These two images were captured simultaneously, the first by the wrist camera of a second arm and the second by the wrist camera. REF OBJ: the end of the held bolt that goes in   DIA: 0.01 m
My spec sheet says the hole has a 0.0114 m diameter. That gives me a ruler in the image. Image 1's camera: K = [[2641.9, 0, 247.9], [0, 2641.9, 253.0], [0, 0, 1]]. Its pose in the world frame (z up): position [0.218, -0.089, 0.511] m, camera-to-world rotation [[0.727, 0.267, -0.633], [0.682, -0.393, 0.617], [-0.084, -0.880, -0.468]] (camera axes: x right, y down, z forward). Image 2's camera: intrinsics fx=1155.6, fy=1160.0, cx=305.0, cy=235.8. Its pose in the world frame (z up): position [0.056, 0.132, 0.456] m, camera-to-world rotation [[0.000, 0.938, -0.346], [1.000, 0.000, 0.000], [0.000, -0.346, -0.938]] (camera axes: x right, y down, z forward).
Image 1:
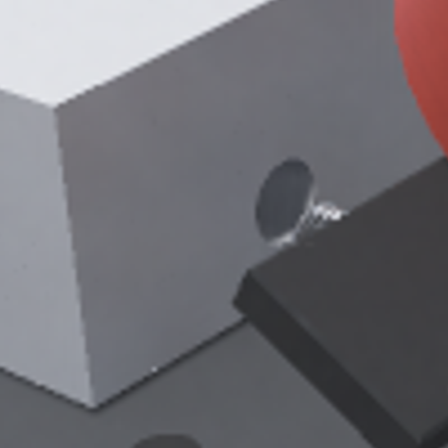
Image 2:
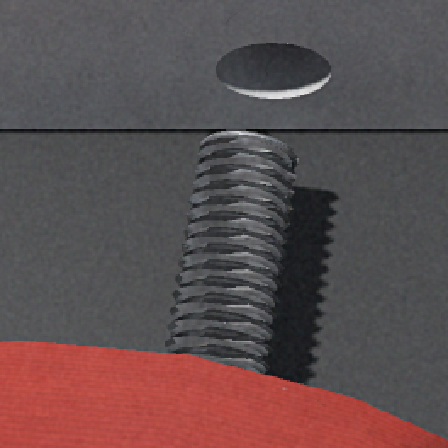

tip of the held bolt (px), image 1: [317, 238]
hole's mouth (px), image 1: [285, 201]
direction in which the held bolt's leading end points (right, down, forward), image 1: [-0.63, -0.31, 0.71]
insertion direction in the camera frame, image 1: [-0.73, -0.27, 0.63]
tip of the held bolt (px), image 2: [249, 151]
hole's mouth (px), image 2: [273, 72]
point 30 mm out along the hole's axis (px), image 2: [270, 372]
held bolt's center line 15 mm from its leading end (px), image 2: [226, 297]
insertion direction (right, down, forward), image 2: [0.00, -0.94, 0.35]
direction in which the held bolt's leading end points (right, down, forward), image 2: [0.13, -0.93, 0.35]
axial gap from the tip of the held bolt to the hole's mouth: 8 mm
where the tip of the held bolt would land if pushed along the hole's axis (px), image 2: [250, 82]
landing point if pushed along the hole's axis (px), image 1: [274, 223]
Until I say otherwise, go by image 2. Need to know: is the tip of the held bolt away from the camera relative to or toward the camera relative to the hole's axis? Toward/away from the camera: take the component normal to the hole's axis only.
away
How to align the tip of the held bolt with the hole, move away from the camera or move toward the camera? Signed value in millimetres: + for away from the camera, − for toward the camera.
-2
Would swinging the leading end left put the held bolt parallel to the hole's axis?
yes
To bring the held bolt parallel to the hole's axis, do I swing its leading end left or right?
left
